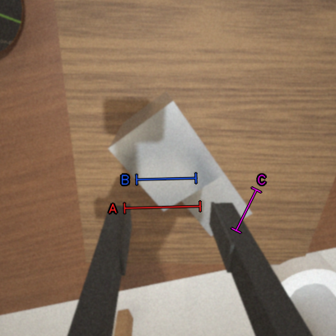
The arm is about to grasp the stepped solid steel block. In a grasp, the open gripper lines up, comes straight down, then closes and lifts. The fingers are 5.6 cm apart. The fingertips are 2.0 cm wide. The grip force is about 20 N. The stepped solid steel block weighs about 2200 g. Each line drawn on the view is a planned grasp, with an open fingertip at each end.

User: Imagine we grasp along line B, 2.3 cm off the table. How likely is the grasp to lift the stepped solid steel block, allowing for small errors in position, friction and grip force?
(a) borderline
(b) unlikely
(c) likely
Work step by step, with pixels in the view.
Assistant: Open fingertips: (136, 179) and (195, 178)
Way in: clear.
The fingers overlap it by 4.3 cm from their tips.
They meet a corner or a slope.
That's too steep for friction to hold.
Answer: b
